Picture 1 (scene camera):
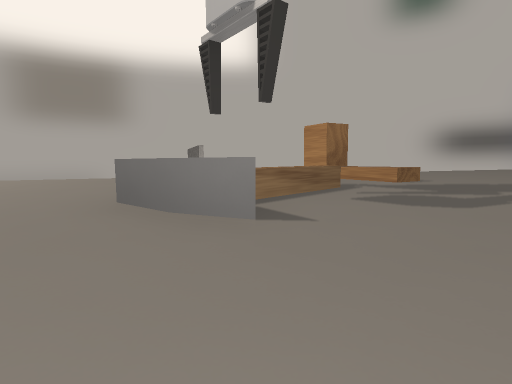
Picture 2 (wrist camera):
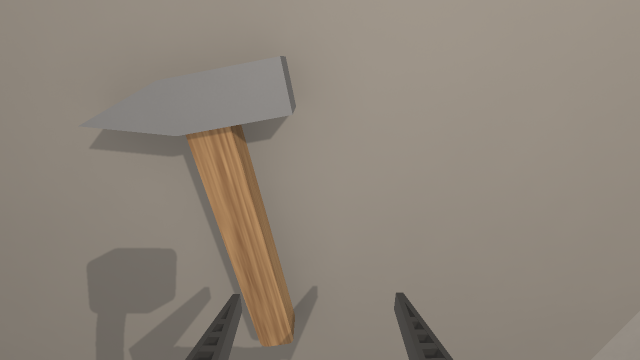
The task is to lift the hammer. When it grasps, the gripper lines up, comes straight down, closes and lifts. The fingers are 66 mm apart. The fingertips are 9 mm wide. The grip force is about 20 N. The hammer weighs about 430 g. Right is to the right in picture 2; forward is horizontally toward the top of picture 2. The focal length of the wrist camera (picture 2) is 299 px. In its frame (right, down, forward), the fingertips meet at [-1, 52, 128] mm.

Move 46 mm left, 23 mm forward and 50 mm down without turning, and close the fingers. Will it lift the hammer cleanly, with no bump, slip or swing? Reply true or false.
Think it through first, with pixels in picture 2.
Open fingertips: [175, 202] and [294, 201]
Their height above the table: 15 mm
Way in: clear.
The fingers overlap it by 4 mm from their tips.
Width at the pads: 24 mm
Once gripped, the pads press on it about 10° from head-on.
Weight: about 430 g
Center of mass: [214, 115], 48 mm horizontally from the middle of where it's gripped
That's more twist than the pads can resist.
Answer: false
